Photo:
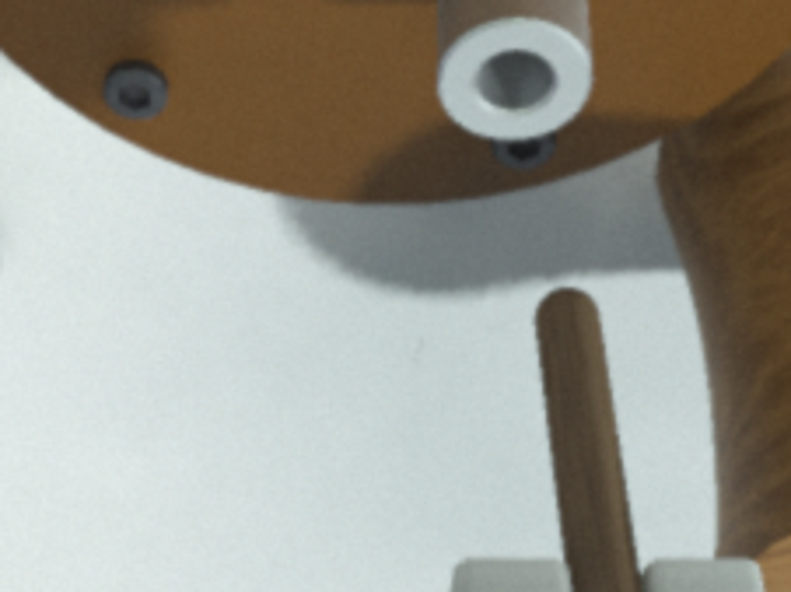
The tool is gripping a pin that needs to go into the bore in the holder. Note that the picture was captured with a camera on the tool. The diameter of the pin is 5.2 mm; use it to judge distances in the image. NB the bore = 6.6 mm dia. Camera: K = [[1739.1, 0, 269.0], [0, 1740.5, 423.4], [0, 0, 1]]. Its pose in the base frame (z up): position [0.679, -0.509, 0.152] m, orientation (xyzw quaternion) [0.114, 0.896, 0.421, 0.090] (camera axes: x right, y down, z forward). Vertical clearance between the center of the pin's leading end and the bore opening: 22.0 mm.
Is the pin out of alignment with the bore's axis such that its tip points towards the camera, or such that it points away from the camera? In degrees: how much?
Towards, 2°

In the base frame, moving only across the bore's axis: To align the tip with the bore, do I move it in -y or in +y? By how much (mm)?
-y, 4 mm

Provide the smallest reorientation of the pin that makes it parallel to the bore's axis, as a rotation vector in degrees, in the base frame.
[2, 3, 0]

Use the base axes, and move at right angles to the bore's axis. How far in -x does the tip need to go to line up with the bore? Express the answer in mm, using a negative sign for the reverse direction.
-3

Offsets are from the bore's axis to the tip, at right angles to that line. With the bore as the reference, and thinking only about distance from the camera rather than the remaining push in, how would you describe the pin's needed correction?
Closer to the camera

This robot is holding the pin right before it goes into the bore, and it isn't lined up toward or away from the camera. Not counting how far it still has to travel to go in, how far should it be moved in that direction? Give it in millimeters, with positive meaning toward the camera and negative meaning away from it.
+4 mm

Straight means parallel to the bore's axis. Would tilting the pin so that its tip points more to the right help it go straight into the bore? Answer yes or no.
yes

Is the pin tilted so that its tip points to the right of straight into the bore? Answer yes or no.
no

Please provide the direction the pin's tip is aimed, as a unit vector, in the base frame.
[0.06, -0.04, -1.00]

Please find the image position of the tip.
x=563, y=295

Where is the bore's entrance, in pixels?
x=514, y=83

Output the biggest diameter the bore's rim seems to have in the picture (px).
77 px

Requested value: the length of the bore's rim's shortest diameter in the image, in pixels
59 px

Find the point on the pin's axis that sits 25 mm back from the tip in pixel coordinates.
x=600, y=556

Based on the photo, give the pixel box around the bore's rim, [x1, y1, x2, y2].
[476, 53, 552, 113]

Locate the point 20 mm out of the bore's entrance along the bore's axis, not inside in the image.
x=520, y=247

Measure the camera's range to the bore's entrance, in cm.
15.5 cm

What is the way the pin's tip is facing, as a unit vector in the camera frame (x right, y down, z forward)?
[0.00, -0.79, 0.61]

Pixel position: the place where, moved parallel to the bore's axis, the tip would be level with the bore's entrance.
x=553, y=114

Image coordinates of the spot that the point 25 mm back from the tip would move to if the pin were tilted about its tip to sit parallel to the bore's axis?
x=578, y=551
